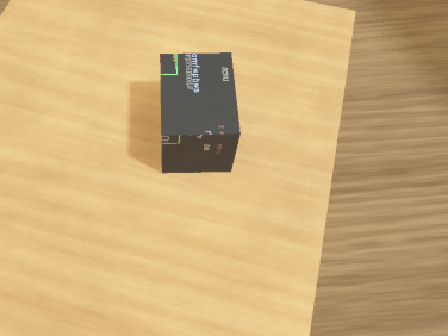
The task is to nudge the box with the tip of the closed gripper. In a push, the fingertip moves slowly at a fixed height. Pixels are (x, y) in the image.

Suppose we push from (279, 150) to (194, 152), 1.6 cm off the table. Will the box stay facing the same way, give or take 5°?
No
